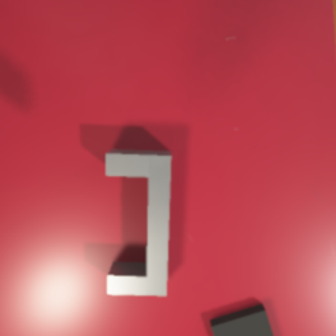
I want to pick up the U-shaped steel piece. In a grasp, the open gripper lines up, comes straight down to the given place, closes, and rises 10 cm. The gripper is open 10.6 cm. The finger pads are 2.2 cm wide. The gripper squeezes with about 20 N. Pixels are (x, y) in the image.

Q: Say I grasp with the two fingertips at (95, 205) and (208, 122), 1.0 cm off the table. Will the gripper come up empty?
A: No
